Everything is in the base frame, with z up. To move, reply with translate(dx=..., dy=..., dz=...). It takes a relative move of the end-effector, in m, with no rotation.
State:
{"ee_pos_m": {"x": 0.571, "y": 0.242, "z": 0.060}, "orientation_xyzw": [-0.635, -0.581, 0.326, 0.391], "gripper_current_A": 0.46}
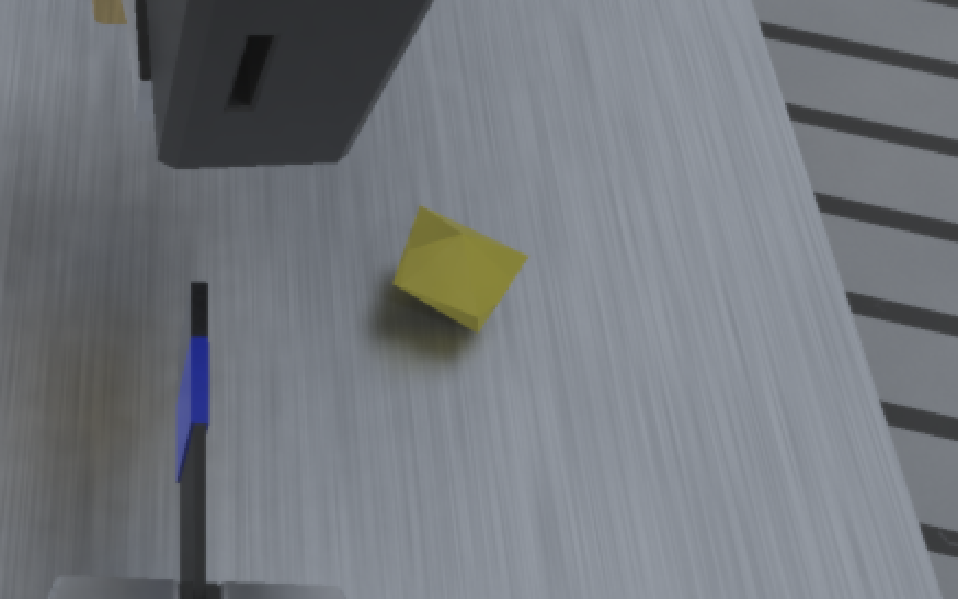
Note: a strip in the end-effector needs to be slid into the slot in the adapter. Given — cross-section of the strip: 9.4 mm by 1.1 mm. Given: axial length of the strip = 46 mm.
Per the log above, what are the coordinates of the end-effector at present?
{"x": 0.571, "y": 0.242, "z": 0.060}
